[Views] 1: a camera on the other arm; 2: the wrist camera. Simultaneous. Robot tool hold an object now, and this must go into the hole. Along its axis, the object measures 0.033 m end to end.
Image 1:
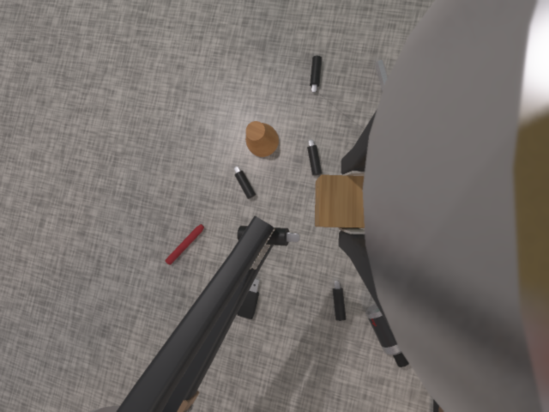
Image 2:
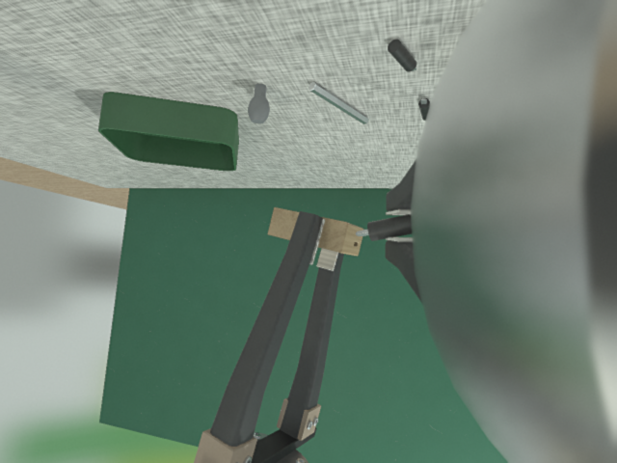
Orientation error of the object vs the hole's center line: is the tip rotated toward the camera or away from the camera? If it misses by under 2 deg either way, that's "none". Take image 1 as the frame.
toward
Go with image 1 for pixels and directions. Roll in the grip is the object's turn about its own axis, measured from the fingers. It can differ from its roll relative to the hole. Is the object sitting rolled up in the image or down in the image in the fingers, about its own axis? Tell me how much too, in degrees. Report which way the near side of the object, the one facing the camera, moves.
down, 14 deg
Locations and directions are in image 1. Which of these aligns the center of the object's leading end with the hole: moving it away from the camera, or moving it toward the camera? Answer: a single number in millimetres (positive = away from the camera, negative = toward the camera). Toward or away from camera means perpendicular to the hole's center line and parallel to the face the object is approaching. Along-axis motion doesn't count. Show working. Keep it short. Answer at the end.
Image 1: tip at (299, 237), hole at (317, 192)
Image 2: tip at (356, 234), hole at (356, 244)
Let g be the gap along the axis, d the offset away from image 1's camera, and s the offset downward in image 1
s ≈ 23.2 mm
In image 1 it looks 8.3 mm out along the axis: 0.99 g + 0.15 d - 0.01 s = 8.3
In image 2 it looks -4.6 mm across the axis (down is positive): -1.0 d - 0.07 s = -4.6
Solving: g = 8.2 mm, d = 3.0 mm
Final answer: -3.0
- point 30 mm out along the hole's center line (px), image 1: (257, 190)
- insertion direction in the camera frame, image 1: [1.00, 0.03, 0.02]
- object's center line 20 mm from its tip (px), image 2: (399, 226)
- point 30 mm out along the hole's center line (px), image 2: (411, 257)
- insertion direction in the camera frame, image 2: [-0.85, -0.20, 0.48]
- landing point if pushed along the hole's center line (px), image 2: (341, 230)
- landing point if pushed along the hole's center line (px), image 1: (315, 238)
